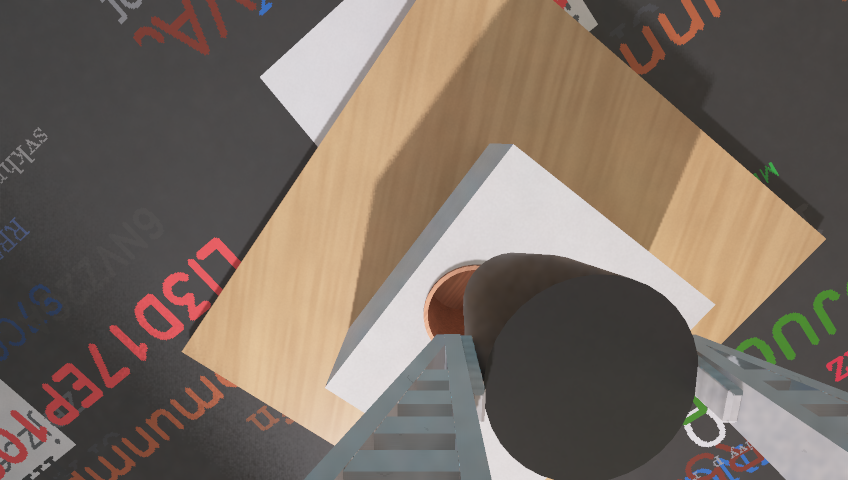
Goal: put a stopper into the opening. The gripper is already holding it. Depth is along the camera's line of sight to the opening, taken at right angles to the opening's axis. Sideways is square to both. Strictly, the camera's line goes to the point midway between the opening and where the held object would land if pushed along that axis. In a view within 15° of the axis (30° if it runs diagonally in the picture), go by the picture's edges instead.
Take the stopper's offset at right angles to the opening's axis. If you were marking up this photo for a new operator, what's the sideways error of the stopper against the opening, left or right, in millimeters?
Right, 9.8 mm
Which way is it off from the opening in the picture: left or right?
Right
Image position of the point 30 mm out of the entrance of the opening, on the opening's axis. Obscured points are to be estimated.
(491, 370)
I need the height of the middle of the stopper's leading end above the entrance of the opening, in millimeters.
27.9 mm
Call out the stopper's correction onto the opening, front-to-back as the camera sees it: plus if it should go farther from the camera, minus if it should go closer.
+13.1 mm
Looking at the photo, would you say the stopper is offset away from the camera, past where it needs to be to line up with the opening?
No
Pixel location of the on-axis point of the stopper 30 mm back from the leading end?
(569, 359)
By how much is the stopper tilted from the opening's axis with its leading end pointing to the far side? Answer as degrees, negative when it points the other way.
3
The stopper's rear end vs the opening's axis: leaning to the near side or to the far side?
near side
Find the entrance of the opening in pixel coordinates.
(475, 315)
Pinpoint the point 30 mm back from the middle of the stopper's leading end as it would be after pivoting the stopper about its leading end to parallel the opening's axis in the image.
(553, 377)
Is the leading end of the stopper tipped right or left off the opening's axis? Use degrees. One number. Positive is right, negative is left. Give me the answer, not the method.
-6
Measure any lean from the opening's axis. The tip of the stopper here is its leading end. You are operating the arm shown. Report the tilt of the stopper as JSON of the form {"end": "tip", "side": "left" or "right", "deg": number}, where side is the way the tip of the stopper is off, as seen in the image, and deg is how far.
{"end": "tip", "side": "left", "deg": 6}
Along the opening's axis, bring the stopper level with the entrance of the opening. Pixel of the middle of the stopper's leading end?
(491, 263)
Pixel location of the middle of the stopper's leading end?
(511, 300)
